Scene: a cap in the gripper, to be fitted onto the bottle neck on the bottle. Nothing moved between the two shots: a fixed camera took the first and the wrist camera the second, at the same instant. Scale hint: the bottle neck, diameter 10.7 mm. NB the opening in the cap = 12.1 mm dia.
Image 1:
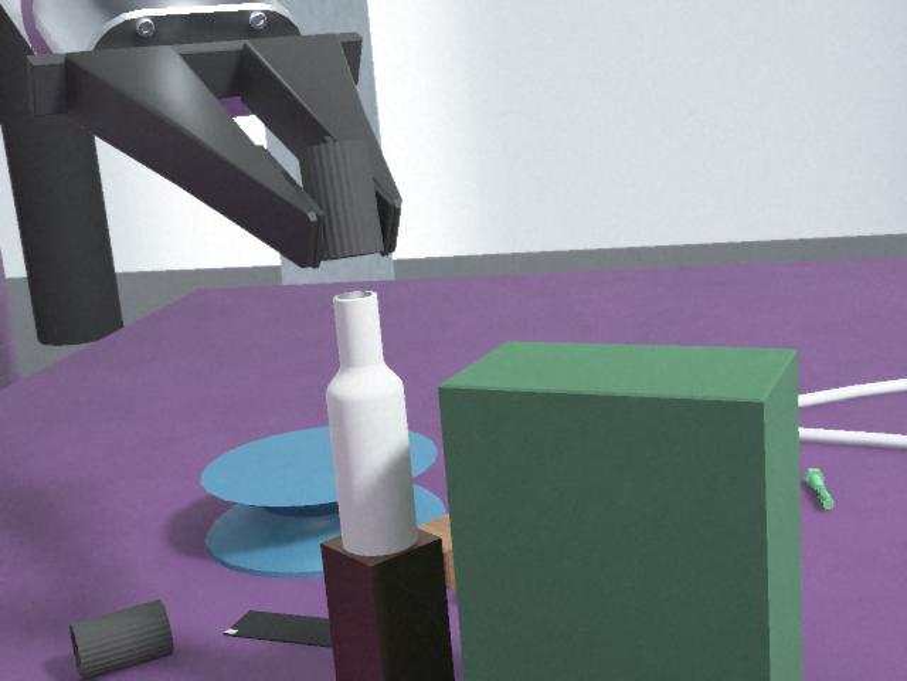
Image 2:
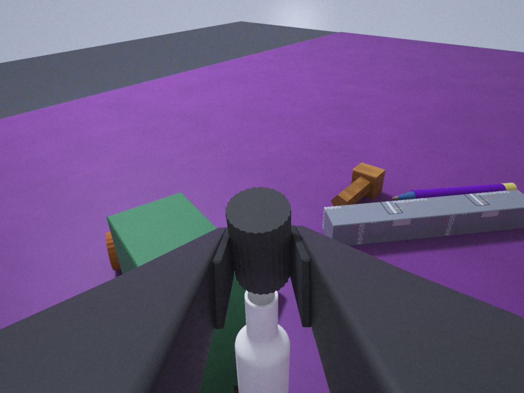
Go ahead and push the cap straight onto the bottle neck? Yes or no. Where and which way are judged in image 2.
No. Tilt the cap's top 10.9° to the far side, pivoting on its bottom. Move the cap 0.06 cm left and 0.06 cm to the near side. Then slide it straight on.
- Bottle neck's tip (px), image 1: [354, 295]
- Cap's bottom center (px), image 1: [349, 256]
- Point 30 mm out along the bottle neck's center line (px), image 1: [341, 172]
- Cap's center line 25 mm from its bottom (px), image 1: [333, 153]
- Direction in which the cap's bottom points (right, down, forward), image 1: [0.15, 0.99, 0.05]
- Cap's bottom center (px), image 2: [262, 270]
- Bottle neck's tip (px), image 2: [261, 294]
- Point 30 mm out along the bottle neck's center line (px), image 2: [259, 217]
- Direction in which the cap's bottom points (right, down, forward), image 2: [0.05, 0.73, 0.68]
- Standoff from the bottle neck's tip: 0.98 cm
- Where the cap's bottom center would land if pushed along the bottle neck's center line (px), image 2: [263, 293]
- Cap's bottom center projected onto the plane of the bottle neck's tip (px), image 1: [353, 296]
